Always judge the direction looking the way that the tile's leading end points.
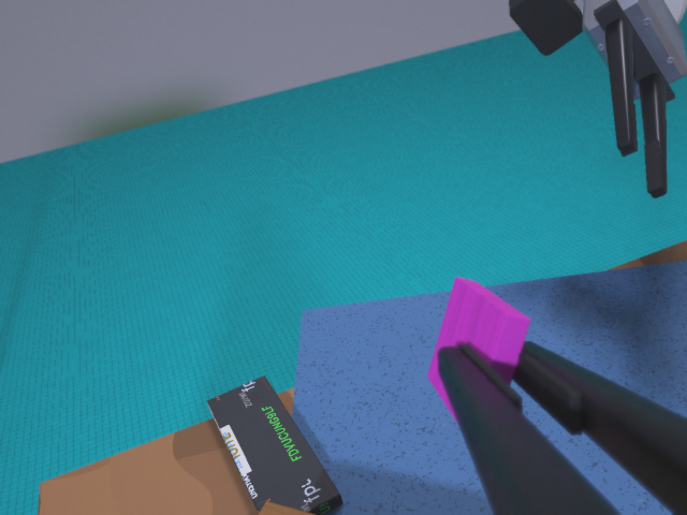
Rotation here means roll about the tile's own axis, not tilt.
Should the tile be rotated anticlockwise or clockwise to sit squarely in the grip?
anticlockwise

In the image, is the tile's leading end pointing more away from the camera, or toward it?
away

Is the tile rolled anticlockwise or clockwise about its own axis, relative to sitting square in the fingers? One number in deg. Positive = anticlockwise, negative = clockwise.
-17
